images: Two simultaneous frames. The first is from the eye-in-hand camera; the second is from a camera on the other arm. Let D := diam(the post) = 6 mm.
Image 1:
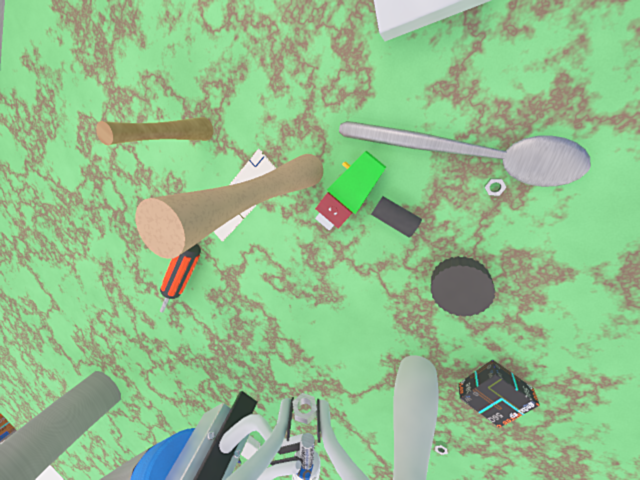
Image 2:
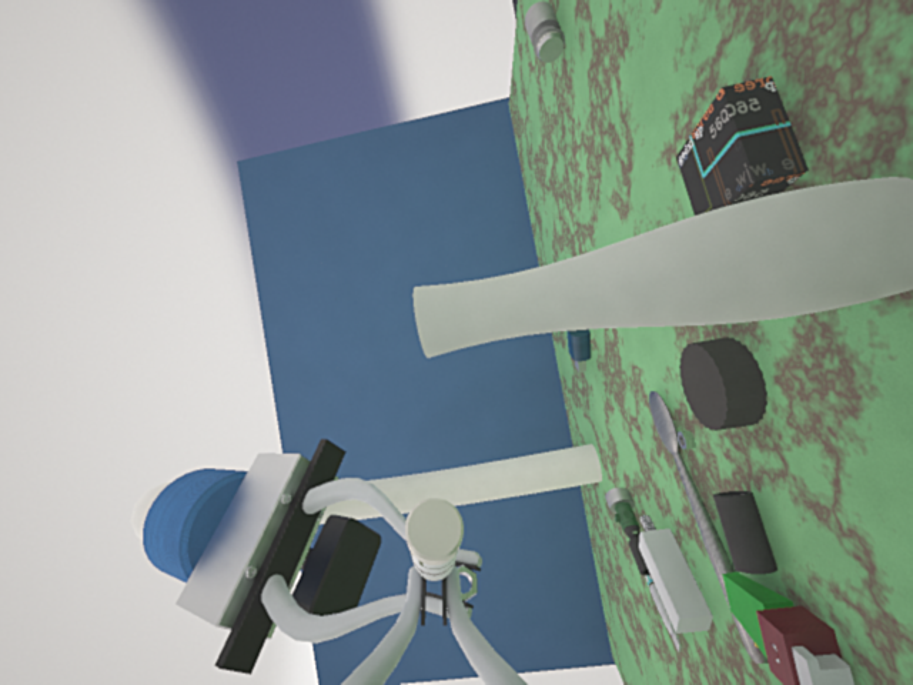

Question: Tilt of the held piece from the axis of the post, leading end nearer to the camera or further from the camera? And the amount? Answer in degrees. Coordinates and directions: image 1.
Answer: further, 1 degree
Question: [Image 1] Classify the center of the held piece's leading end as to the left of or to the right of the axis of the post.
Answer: left
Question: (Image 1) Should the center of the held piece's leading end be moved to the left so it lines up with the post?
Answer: no
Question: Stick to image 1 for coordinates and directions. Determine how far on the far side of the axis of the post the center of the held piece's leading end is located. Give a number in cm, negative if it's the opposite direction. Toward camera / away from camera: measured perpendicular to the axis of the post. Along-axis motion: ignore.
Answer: 1.08
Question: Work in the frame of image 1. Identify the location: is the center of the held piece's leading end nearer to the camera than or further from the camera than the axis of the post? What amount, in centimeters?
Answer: further, 1.08 cm
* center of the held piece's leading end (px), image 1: (305, 411)
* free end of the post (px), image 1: (307, 440)
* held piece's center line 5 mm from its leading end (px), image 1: (304, 405)
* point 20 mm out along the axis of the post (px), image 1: (309, 417)
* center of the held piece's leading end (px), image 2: (463, 582)
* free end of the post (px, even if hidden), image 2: (434, 567)
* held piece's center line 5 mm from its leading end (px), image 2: (461, 584)
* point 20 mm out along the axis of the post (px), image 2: (434, 574)
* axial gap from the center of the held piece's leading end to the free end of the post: 0.09 cm
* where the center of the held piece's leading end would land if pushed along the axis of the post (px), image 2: (463, 582)
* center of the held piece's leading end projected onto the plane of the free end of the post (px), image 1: (305, 412)
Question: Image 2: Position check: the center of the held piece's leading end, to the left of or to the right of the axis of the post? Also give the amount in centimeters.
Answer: right, 1.00 cm
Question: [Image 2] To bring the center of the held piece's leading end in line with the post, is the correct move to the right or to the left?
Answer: left
